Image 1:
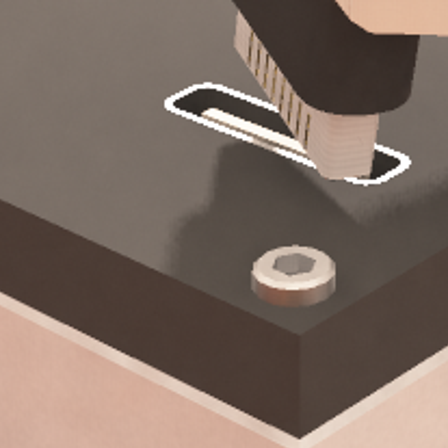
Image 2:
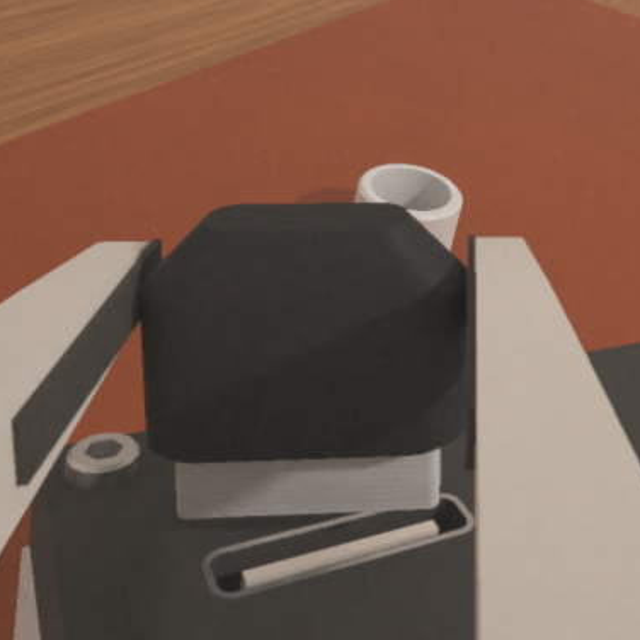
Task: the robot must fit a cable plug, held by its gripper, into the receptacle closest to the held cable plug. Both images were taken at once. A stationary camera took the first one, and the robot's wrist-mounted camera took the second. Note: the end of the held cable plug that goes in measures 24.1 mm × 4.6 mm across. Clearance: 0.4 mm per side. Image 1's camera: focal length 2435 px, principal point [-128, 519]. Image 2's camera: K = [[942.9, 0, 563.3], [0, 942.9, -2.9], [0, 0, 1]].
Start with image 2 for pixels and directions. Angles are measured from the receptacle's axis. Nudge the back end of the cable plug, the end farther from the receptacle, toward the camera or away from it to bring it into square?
Away from it
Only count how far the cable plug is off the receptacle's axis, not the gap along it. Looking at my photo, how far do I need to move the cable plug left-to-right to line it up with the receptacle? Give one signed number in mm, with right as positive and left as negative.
+4 mm
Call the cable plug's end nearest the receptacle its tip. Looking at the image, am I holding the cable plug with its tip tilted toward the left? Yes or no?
No
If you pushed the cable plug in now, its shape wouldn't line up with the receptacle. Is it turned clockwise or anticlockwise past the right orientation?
It's turned clockwise past it.
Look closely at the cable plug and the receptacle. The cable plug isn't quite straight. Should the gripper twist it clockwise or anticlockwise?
anticlockwise
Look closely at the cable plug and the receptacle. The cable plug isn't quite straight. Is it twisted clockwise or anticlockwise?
clockwise
